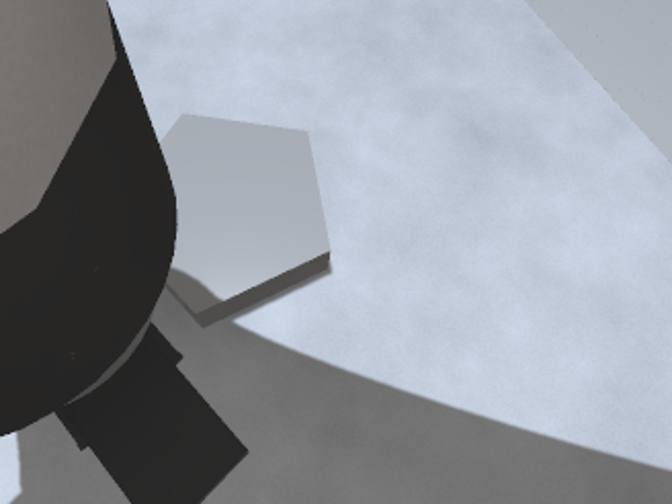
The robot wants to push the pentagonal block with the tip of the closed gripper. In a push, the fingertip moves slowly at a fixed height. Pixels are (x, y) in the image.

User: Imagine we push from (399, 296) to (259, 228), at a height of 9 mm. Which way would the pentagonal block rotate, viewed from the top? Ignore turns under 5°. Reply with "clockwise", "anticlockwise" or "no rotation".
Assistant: no rotation
